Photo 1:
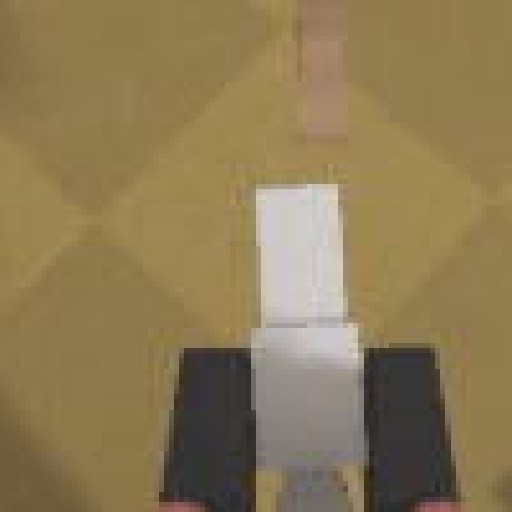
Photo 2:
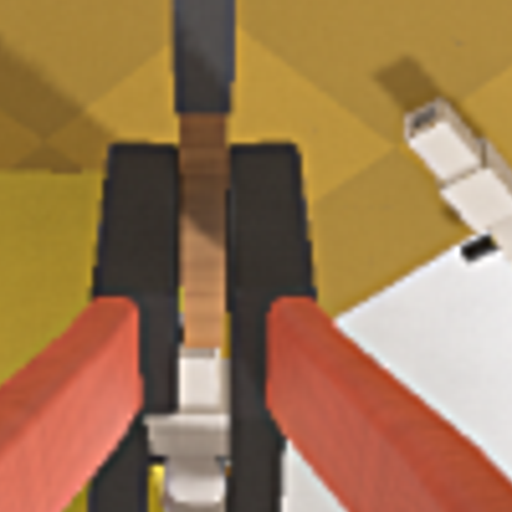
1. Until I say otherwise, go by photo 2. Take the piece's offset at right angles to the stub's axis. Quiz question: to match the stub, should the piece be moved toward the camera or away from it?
Toward it

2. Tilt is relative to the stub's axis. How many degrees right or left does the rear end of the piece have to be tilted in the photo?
2° left.

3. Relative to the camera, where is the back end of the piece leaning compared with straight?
Away from the camera

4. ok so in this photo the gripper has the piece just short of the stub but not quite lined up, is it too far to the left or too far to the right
too far to the left

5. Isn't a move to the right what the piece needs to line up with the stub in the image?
Yes

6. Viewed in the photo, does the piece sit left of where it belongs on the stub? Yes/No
Yes
